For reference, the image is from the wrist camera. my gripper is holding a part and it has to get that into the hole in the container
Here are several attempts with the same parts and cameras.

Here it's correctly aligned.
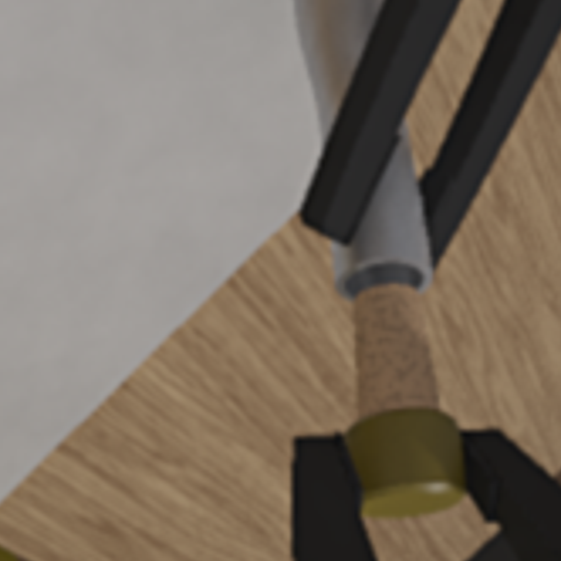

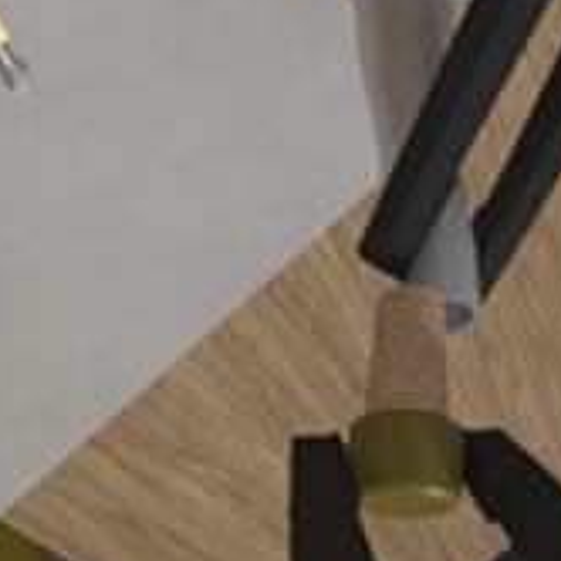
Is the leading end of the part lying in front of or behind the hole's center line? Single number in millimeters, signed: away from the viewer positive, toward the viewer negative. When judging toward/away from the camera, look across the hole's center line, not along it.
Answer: -9

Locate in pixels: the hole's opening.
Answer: (434, 318)

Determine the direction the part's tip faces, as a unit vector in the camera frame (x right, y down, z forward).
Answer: [0.12, -0.87, 0.47]

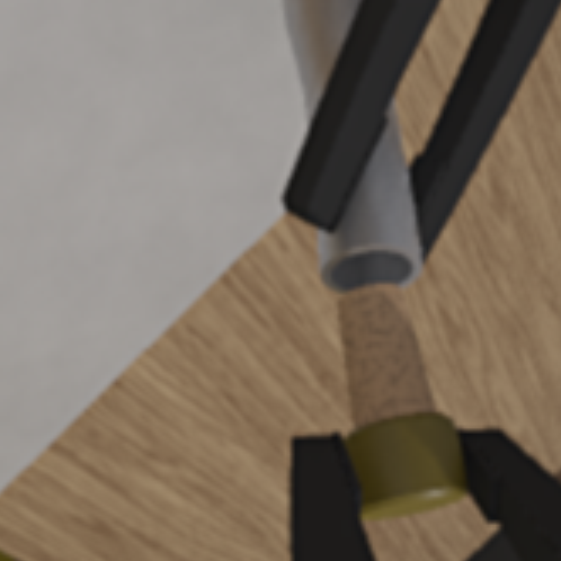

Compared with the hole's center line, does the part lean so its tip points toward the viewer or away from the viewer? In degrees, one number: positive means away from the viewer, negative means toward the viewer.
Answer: -6

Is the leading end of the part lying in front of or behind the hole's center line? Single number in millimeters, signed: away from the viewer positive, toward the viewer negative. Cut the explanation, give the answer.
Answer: 5

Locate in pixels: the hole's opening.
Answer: (371, 272)

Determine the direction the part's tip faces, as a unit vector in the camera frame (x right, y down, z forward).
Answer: [-0.13, -0.90, 0.41]

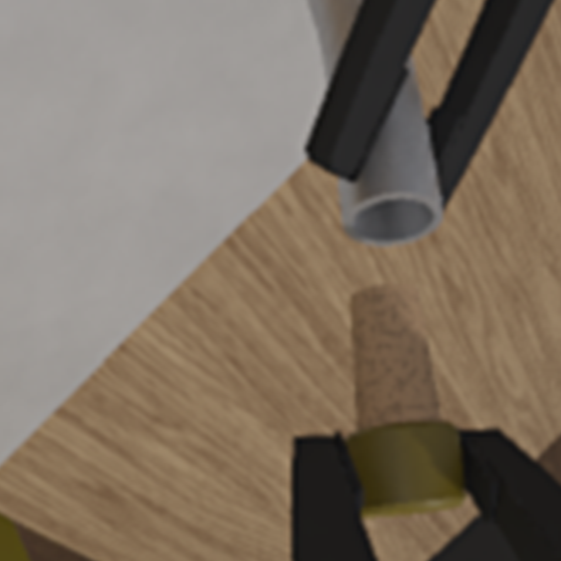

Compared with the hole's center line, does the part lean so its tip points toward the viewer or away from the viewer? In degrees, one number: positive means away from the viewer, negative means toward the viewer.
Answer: -8

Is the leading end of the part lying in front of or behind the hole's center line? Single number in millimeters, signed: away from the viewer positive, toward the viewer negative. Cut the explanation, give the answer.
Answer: 4

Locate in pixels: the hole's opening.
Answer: (393, 220)

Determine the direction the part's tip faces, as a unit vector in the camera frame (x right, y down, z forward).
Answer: [-0.06, -0.94, 0.34]

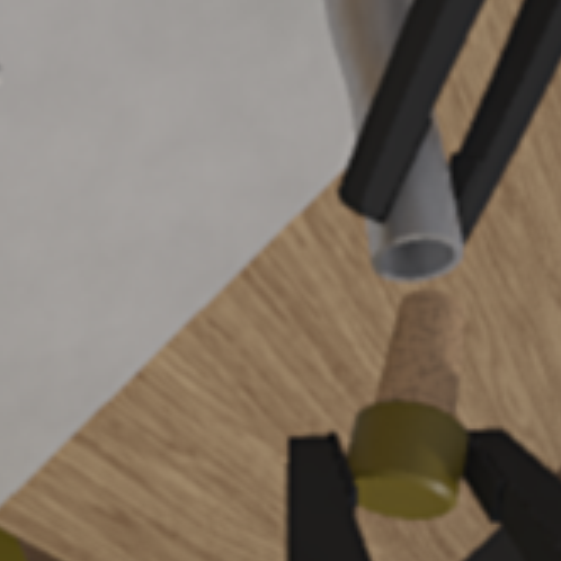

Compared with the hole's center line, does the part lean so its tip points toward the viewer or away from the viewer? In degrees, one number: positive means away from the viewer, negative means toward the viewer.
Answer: 9

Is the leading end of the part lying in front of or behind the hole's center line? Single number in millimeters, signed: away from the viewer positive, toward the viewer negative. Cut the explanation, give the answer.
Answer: -2

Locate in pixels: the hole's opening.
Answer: (417, 259)

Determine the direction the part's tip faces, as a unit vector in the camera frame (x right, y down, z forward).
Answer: [0.27, -0.80, 0.54]

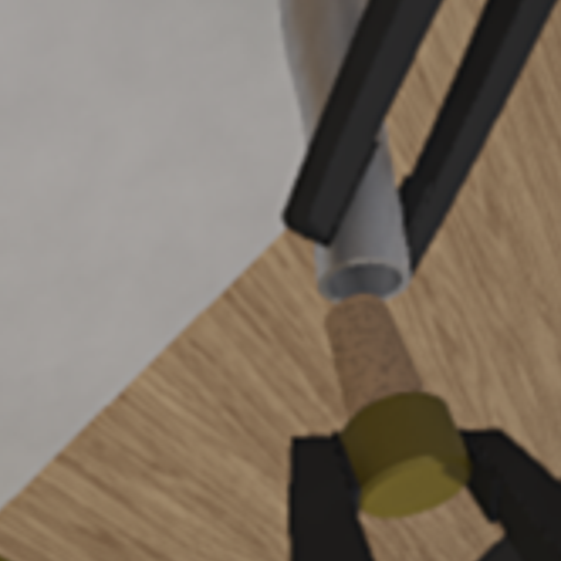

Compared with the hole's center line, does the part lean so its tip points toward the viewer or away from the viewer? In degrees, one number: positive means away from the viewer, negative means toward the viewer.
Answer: 10

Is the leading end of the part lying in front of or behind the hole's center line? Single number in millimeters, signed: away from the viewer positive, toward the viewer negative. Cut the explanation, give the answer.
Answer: -1

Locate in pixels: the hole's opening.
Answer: (364, 283)

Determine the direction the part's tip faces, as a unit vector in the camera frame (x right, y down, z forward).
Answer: [-0.17, -0.72, 0.67]
